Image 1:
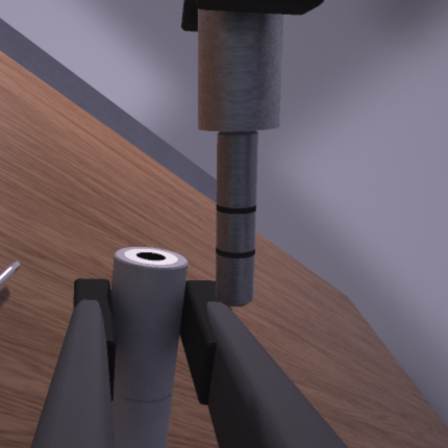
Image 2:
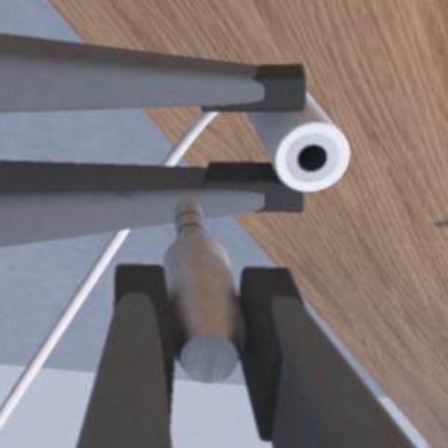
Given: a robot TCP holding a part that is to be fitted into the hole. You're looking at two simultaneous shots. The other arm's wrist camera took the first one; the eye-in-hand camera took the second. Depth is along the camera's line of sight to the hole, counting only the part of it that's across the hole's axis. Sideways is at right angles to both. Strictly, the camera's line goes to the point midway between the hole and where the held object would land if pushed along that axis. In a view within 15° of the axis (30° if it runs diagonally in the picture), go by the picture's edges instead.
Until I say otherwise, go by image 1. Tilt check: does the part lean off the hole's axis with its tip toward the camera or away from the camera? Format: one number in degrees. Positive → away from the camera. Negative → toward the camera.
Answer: +3.9
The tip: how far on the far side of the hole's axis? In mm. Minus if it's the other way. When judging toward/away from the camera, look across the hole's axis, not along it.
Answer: -24.9
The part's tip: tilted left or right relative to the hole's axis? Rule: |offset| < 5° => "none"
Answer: right
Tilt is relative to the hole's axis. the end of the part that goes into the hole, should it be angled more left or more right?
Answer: left
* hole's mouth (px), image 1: (150, 256)
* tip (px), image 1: (234, 301)
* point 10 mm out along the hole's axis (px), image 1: (155, 213)
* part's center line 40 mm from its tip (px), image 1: (239, 62)
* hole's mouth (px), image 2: (312, 158)
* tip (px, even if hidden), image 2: (187, 210)
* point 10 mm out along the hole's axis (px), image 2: (324, 176)
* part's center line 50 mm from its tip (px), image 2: (202, 314)
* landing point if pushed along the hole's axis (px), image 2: (187, 208)
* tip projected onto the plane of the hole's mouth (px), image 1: (233, 307)
